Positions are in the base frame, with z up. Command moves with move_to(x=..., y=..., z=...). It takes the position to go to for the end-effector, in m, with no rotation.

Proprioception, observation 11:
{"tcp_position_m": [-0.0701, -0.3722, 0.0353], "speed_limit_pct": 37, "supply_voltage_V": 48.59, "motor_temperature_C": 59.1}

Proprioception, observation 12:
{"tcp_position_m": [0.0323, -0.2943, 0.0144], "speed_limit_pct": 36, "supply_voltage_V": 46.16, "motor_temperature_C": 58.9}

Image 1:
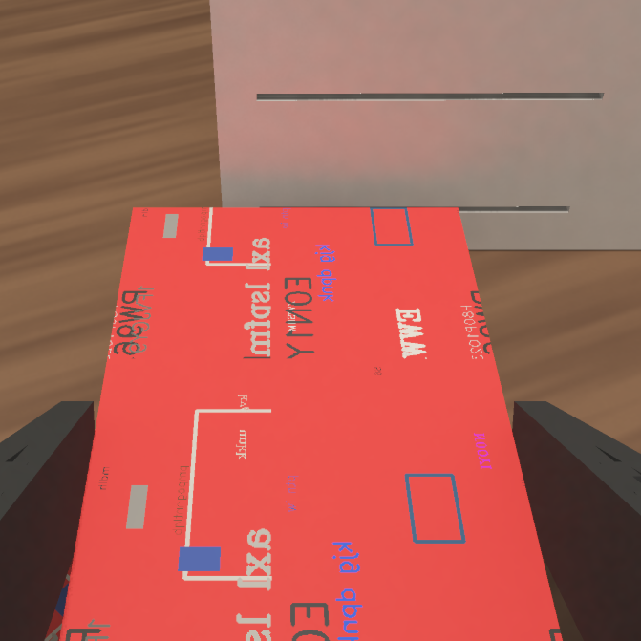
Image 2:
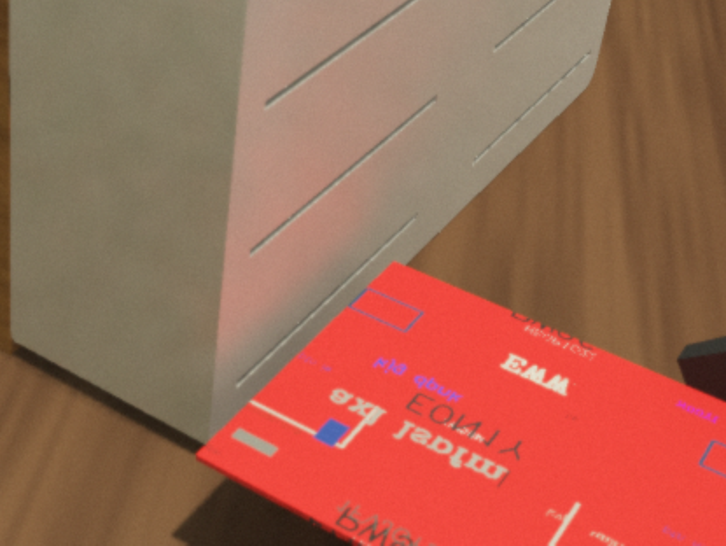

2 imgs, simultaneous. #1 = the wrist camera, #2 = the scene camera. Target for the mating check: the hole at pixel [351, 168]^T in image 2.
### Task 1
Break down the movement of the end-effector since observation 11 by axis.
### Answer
[0.1024, 0.0779, -0.0209]
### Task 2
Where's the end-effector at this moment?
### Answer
[0.0323, -0.2943, 0.0144]
